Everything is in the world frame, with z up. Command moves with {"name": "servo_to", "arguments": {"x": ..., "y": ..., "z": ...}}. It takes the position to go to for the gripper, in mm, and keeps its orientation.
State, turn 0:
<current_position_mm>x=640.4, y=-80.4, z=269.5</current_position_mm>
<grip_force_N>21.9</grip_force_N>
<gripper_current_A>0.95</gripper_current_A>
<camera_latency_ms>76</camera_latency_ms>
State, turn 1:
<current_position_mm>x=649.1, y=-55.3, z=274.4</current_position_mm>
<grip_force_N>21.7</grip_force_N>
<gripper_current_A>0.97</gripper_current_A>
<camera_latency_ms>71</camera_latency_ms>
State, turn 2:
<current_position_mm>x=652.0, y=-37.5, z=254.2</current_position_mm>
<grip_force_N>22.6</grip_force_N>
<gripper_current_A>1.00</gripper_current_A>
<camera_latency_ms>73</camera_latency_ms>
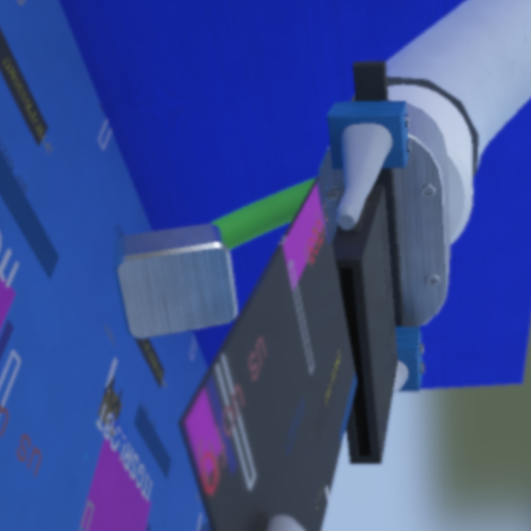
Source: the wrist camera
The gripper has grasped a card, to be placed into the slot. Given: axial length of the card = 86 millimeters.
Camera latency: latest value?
73 ms
